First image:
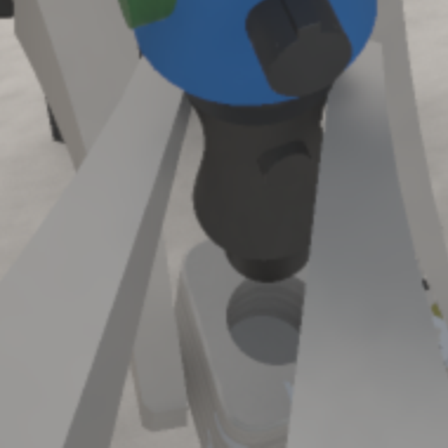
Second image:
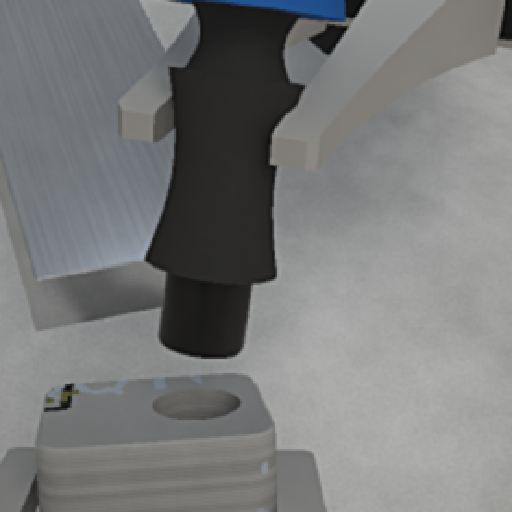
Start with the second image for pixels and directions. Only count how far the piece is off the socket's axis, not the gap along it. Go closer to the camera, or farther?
Farther.
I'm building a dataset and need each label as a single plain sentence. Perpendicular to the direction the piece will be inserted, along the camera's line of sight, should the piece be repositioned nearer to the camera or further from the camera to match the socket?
It should be repositioned further from the camera.
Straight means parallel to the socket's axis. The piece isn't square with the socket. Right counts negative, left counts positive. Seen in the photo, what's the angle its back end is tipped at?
-9°
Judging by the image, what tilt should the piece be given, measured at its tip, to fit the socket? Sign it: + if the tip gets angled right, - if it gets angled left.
9°
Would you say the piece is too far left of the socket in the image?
No
